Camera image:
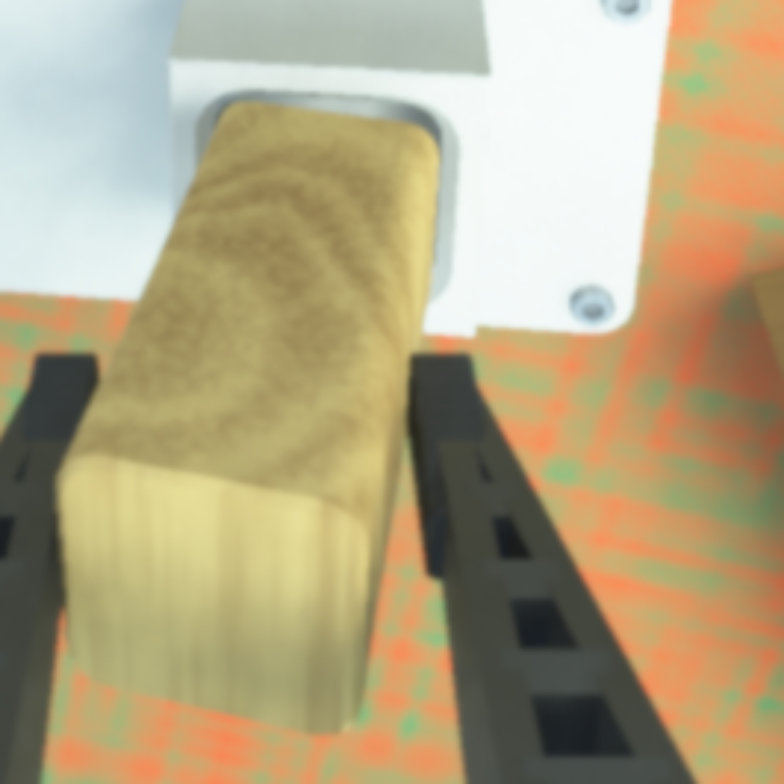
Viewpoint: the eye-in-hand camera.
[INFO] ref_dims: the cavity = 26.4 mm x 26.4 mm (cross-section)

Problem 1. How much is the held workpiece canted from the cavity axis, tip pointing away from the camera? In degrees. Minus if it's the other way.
+1
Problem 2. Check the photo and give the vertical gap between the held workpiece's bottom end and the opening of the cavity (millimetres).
3.3 mm
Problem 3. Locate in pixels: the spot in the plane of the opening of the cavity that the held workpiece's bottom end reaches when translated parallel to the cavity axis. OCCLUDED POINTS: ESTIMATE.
(327, 183)
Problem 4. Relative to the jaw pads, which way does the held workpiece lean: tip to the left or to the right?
Right
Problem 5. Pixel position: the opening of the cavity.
(325, 203)
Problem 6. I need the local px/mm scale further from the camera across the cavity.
7.1
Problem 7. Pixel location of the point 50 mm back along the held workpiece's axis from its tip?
(212, 585)
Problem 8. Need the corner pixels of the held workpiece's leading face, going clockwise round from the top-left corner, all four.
(226, 99), (434, 127), (424, 301), (226, 269)
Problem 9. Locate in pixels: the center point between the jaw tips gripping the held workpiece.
(253, 382)
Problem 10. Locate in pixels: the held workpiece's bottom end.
(326, 201)
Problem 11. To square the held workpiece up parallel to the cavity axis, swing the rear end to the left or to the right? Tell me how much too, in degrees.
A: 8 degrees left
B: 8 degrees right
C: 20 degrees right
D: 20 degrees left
B
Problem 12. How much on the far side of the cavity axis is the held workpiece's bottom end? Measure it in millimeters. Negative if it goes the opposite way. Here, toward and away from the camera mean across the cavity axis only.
-2.9
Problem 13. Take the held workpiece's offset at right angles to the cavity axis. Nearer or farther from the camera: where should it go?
farther
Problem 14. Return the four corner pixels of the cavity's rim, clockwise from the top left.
(211, 101), (445, 114), (434, 302), (214, 286)
